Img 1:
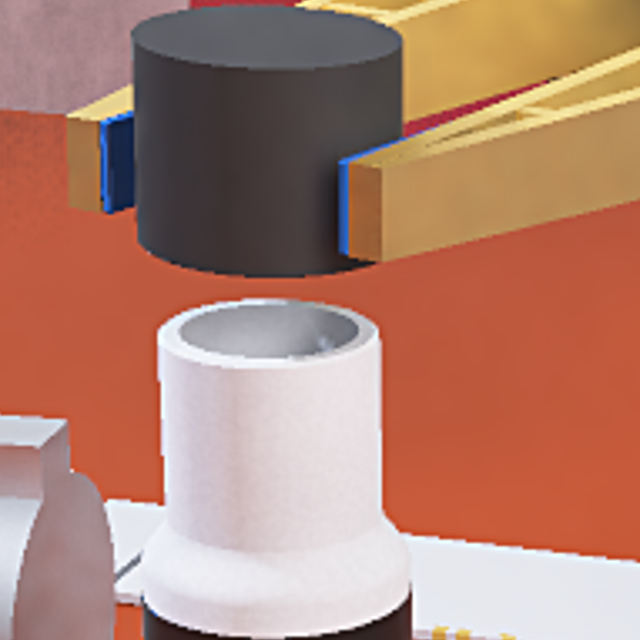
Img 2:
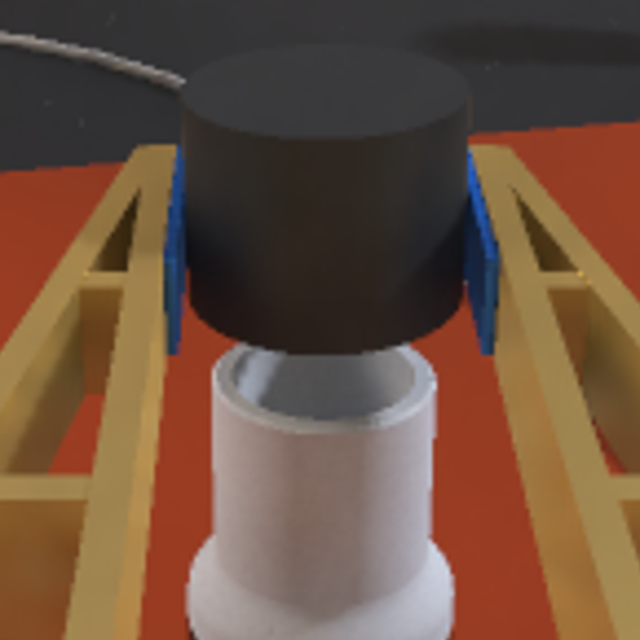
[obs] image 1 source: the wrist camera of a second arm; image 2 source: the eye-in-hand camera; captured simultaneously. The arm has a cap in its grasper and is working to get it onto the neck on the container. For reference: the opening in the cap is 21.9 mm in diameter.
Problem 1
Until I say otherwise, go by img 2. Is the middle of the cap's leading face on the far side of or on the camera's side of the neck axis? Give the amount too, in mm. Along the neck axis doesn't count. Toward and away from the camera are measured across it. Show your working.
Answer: Img 2: lower end at [325, 293], neck at [323, 373]
Img 1: lower end at [271, 240], neck at [269, 330]
Let g be the gap along the axis, d the offset away from img 2's camera, and s the offset to the right in img 2
s ≈ 0.0 mm
In img 2 it looks 7.4 mm out along the axis: 0.88 g + 0.48 d = 7.4
In img 1 it looks 8.7 mm out along the axis: 0.95 g - 0.25 d + 0.18 s = 8.7
Solving: g = 8.9 mm, d = -0.9 mm
=> camera's side, 0.9 mm

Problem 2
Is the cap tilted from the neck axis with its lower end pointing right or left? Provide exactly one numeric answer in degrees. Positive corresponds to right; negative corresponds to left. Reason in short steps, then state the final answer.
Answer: Lower end at [325, 293]
10 mm back along its center line: [324, 192]
If it were straight, that would be at [326, 192]
The difference has a component of 2.0 px left
At about 11.23 px/mm, that's 2.0 / 11.23 = 0.2 mm
Its top leans asin(0.2 / 10) = 1° that way, so its lower end points right
=> +1

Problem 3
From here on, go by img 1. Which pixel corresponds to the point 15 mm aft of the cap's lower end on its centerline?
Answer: [268, 87]

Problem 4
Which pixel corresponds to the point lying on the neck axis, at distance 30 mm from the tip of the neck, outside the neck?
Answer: [259, 24]

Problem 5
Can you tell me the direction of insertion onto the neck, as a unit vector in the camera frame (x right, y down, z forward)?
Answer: [-0.05, 0.92, 0.39]

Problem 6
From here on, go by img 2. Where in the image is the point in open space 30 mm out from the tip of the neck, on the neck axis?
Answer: [328, 72]

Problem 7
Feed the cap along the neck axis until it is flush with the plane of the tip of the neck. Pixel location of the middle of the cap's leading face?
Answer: [324, 378]

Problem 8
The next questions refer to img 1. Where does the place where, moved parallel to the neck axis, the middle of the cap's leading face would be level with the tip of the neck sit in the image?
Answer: [273, 328]
